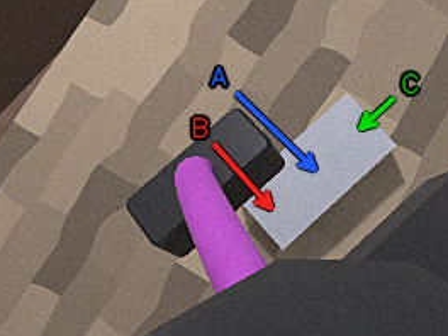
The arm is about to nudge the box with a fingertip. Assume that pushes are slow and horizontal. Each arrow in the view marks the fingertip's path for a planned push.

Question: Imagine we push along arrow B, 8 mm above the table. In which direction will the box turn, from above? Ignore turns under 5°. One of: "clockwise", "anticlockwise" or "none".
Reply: anticlockwise
